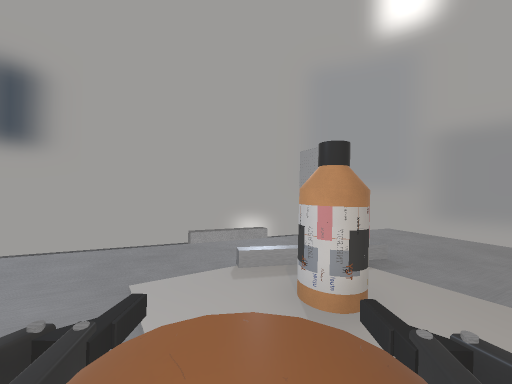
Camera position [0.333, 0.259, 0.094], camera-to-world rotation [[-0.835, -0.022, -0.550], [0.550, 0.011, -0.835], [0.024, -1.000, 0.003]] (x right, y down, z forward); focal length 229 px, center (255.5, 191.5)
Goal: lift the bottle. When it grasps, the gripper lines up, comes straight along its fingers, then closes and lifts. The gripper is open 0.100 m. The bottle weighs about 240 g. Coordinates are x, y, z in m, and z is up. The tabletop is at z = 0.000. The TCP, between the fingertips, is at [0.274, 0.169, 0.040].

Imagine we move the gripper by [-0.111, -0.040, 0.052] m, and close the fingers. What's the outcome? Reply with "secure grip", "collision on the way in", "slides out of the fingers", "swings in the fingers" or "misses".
secure grip

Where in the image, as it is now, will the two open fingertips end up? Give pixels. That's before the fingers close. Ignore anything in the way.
[280, 194] and [393, 197]

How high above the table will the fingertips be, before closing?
0.092 m

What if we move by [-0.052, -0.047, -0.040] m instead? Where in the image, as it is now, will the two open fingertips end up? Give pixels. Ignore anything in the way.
[211, 314] and [341, 317]

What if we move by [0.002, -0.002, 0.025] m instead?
[144, 251] and [354, 256]
